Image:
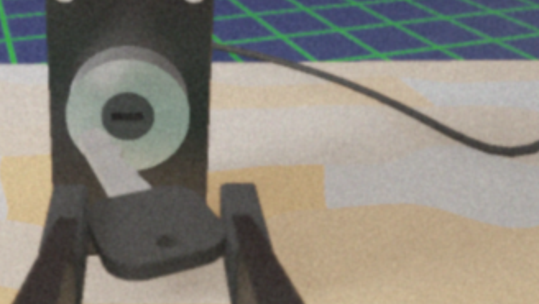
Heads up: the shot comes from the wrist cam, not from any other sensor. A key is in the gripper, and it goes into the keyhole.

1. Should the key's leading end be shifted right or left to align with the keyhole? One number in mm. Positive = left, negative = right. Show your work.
Leading end at (92, 132), keyhole at (127, 116)
Gap along the axis ≈ 11.4 mm
Pushed straight in, it lands at (95, 109)
Its miss has a component of 32.4 px left
Scale that way ≈ 3.88 px/mm
Offset = 32.4 / 3.88 = 8.4 mm
Answer: -8.4
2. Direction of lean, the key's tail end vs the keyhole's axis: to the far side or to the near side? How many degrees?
near side, 9°
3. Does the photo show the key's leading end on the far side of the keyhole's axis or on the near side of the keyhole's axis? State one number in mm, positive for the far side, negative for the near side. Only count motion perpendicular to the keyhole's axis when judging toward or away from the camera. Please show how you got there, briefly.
Leading end at (92, 132), keyhole at (127, 116)
Gap along the axis ≈ 11.4 mm
Pushed straight in, it lands at (95, 109)
Its miss has a component of 4.1 px to the near side
Scale that way ≈ 3.5 px/mm
Offset = 4.1 / 3.5 = 1.2 mm
Answer: -1.2
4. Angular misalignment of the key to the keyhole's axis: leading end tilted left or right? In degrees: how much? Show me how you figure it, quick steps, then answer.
Leading end at (92, 132)
50 mm back along its center line: (167, 249)
If it were straight, that would be at (68, 294)
The difference has a component of 94.7 px right
At about 6.06 px/mm, that's 94.7 / 6.06 = 15.6 mm
Its tail end leans asin(15.6 / 50) = 18° that way, so its leading end points left
Answer: left, 18°
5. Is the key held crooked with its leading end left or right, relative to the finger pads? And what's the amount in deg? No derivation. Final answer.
left, 19°
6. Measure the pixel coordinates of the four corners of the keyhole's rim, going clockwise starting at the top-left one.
(111, 112), (144, 112), (144, 121), (111, 120)
